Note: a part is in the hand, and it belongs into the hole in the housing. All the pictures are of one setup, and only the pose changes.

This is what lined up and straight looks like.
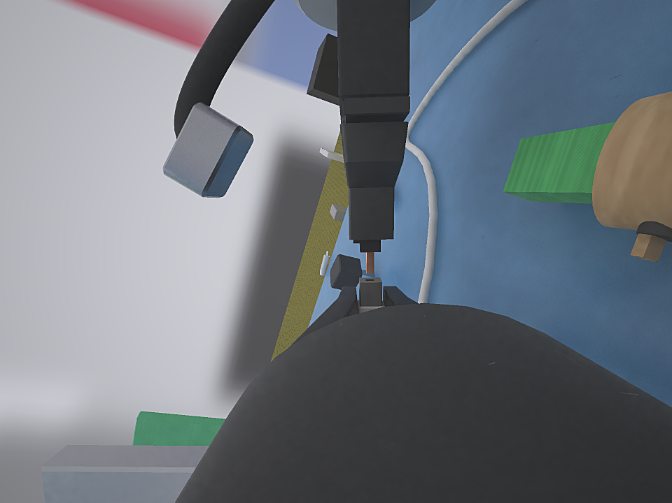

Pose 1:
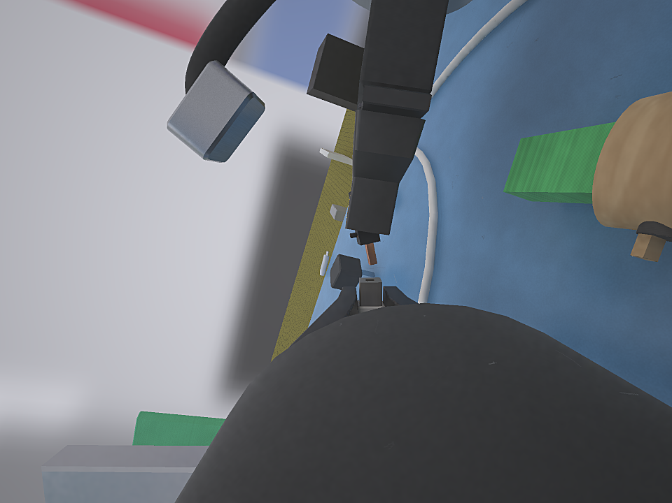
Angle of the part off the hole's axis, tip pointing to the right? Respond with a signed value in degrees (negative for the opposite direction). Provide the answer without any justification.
11
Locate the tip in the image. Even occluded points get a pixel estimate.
(373, 263)
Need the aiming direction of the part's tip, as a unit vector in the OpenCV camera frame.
[0.21, 0.97, 0.13]

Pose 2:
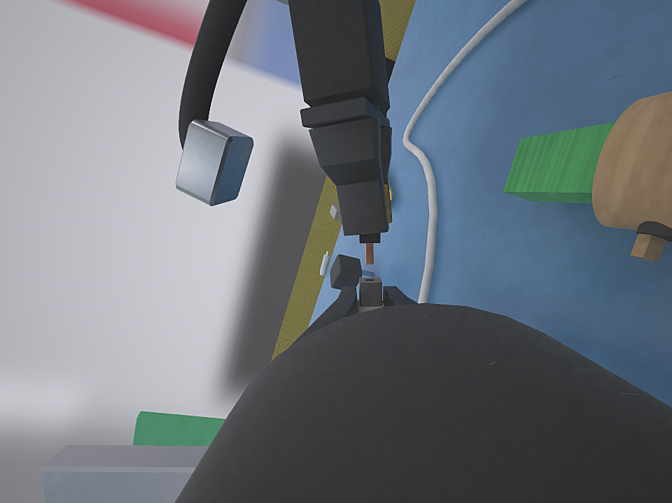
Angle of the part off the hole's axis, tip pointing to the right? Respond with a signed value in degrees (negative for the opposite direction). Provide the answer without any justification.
0
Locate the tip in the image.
(369, 263)
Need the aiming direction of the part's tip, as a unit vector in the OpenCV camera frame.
[0.02, 0.99, 0.14]

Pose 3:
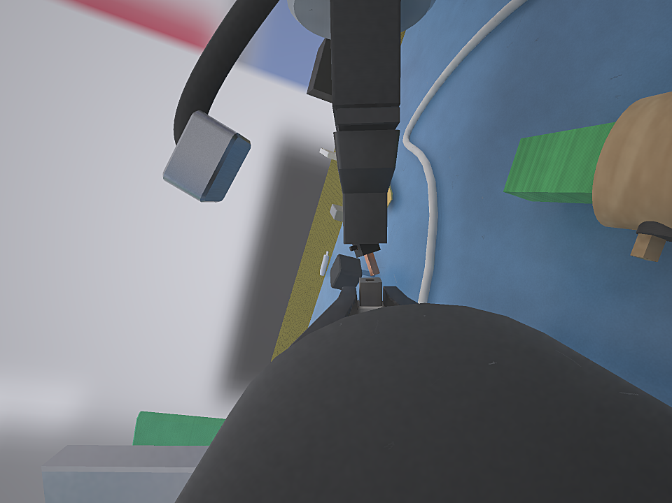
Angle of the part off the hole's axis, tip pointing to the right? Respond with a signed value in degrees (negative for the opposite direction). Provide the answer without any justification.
18
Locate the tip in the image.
(375, 274)
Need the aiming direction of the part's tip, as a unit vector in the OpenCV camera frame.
[0.31, 0.95, -0.05]

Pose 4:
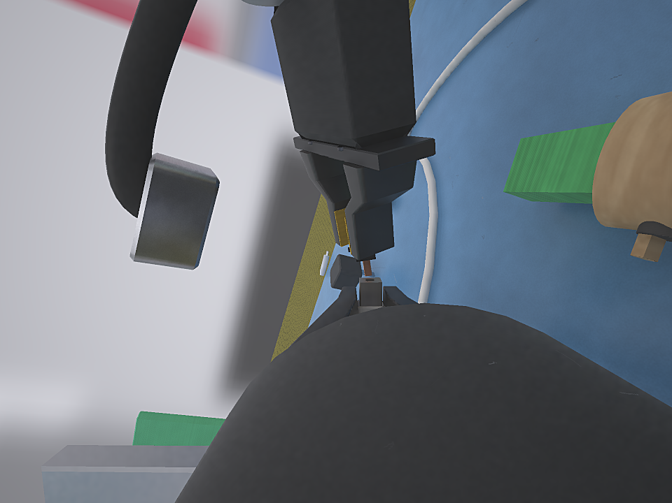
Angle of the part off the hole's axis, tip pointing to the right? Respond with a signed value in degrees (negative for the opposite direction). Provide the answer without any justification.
7
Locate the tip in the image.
(368, 274)
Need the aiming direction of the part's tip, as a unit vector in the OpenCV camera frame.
[0.17, 0.88, 0.45]

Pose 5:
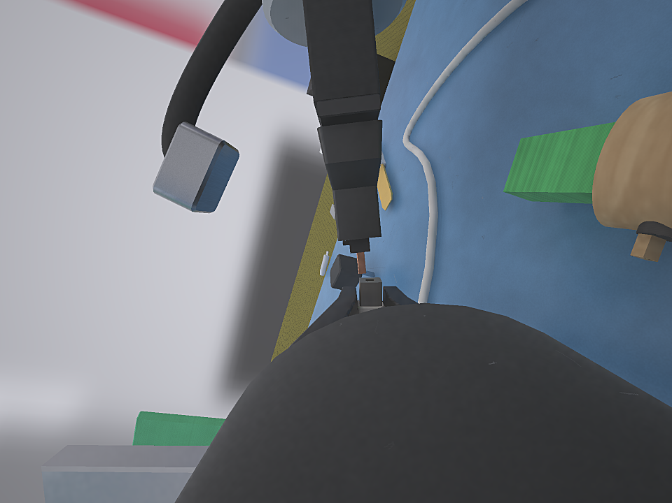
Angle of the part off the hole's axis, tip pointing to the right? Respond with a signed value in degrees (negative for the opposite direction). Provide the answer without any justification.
5
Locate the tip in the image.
(362, 273)
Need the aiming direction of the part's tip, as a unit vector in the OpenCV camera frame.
[0.11, 0.99, 0.08]

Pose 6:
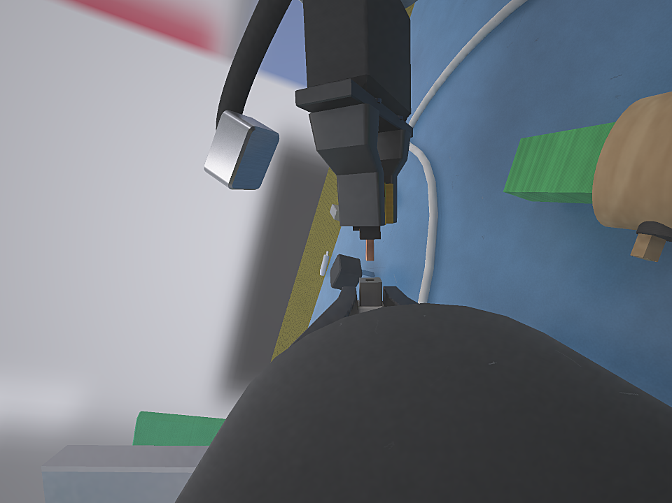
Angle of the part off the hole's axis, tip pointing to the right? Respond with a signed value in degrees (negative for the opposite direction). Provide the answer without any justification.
0
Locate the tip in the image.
(369, 260)
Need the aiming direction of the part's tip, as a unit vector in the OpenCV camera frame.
[0.03, 0.99, 0.15]

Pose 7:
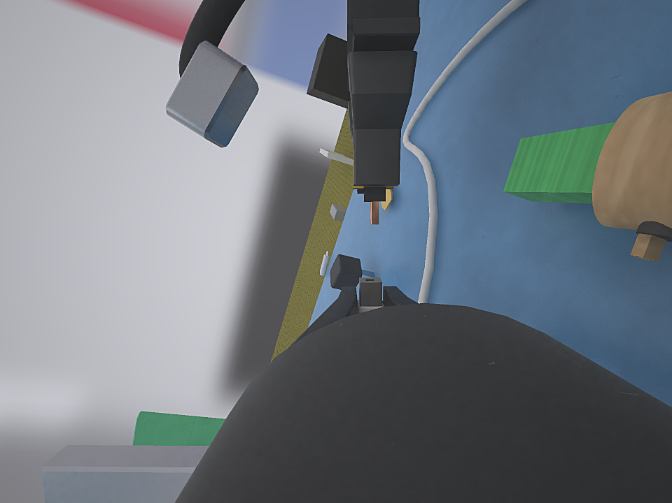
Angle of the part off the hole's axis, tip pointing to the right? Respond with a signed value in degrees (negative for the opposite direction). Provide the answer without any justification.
0
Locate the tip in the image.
(374, 224)
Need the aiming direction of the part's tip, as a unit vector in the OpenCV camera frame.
[0.02, 0.99, 0.14]
